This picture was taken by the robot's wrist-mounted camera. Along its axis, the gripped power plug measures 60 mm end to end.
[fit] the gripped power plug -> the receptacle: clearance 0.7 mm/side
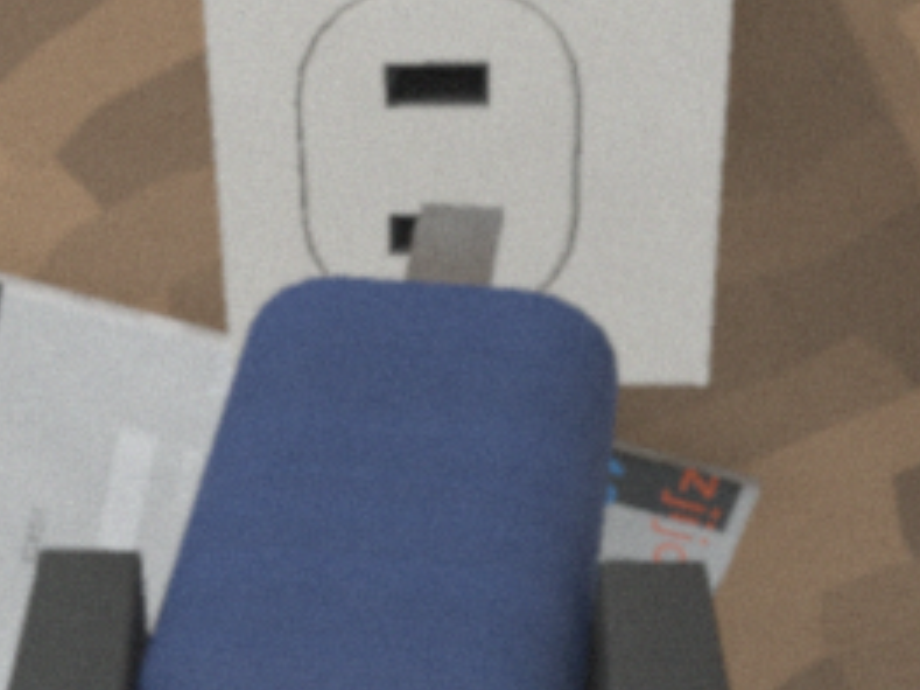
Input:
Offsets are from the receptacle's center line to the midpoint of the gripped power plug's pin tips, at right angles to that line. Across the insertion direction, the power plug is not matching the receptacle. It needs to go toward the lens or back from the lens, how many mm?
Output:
Toward the lens, 5 mm.
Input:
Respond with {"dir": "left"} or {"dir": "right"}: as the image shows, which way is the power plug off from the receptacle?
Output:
{"dir": "right"}
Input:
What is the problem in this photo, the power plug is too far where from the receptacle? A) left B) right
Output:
B
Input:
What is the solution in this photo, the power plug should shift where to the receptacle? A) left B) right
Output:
A
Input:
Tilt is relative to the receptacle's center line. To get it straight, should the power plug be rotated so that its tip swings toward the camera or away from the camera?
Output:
Away from the camera
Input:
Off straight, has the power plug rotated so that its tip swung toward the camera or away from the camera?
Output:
Toward the camera
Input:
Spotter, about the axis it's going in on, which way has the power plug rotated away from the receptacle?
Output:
Clockwise
